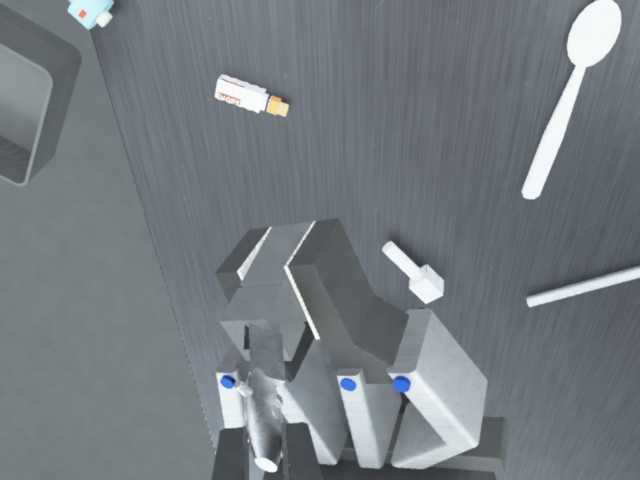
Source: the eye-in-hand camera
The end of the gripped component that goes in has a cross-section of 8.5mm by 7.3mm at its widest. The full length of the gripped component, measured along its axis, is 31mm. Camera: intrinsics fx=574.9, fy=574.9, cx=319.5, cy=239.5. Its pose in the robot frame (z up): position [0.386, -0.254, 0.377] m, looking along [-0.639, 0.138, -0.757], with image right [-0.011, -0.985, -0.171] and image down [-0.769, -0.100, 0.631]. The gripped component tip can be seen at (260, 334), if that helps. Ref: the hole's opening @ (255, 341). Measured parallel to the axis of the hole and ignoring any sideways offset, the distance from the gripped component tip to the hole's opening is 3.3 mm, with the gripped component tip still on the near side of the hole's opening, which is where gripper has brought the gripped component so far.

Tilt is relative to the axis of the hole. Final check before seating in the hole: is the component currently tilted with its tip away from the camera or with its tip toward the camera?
It is tilted with its tip 9.5° away from the camera.

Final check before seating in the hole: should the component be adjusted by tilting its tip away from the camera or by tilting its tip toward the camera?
It should be adjusted by tilting its tip 9.5° toward the camera.

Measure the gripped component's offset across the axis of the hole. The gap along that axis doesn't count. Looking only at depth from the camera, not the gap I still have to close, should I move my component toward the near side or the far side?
Toward the far side.

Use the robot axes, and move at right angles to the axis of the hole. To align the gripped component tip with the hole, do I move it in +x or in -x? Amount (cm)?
-x, 0.8 cm

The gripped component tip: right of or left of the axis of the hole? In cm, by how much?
0.0 cm

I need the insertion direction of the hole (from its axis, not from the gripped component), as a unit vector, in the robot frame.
[0.05, -0.12, -0.99]

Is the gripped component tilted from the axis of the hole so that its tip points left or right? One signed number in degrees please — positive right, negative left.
-21.4

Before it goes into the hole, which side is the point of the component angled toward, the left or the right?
It's angled toward the left.

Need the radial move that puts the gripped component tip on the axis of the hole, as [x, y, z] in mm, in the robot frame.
[-7.7, 3.2, -0.7]

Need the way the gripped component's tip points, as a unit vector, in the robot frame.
[0.03, 0.28, -0.96]

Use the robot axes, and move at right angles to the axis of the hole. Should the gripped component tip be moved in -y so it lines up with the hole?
No

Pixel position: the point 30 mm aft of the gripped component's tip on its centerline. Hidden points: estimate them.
(265, 457)

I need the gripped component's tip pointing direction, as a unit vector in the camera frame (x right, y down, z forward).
[-0.11, -0.65, 0.75]

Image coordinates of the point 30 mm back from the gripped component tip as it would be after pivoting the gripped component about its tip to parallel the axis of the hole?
(203, 454)

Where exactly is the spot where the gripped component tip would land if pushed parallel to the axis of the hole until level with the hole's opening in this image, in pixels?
(265, 323)
